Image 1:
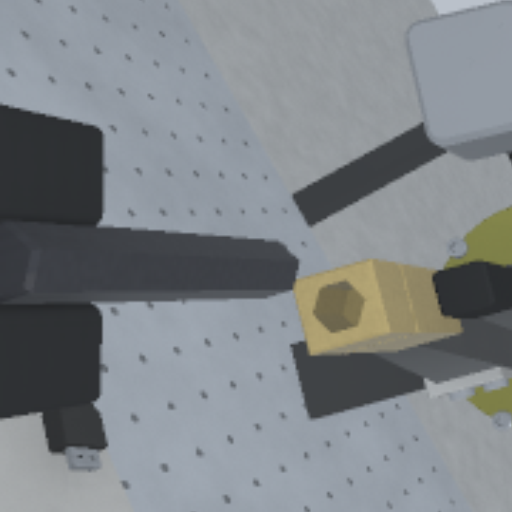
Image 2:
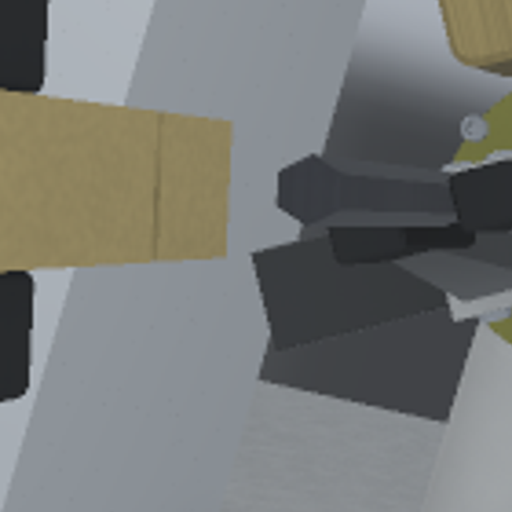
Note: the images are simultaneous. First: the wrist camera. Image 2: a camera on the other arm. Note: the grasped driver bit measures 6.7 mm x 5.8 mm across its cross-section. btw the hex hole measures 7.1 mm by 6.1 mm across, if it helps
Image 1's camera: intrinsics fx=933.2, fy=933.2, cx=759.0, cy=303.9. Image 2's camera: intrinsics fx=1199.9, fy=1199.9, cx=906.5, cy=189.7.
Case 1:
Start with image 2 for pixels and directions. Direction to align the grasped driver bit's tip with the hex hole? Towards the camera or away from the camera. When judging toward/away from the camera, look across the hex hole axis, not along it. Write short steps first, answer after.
Image 2: tip at [307, 189], hex hole at [170, 187]
Image 1: tip at [274, 269], hex hole at [338, 306]
Let g be the gap along the axis, d the offset away from image 2's camera, and s the offset downward in image 2
s ≈ -0.2 mm
In image 2 it looks 10.7 mm out along the axis: 0.53 g - 0.84 d = 10.7
In image 1 it looks -3.8 mm across the axis (down is positive): 0.95 d + 0.32 s = -3.8
Solving: g = 14.0 mm, d = -3.9 mm
Final answer: Away
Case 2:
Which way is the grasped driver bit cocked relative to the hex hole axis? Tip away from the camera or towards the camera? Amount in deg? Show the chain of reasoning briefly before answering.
Tip at [307, 189]
30 mm back along its center line: [426, 197]
If it were straight, that would be at [439, 195]
The difference has a component of 12.7 px away from the camera
At about 8.52 px/mm, that's 12.7 / 8.52 = 1.5 mm
Its rear end leans asin(1.5 / 30) = 3° that way, so its tip points towards the camera
Final answer: 3° towards
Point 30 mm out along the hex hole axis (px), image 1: [189, 298]
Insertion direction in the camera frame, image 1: [0.03, 0.03, 1.00]
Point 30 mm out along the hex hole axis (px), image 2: [349, 193]
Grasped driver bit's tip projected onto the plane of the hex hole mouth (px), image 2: [219, 186]
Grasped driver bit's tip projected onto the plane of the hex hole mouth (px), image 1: [332, 276]
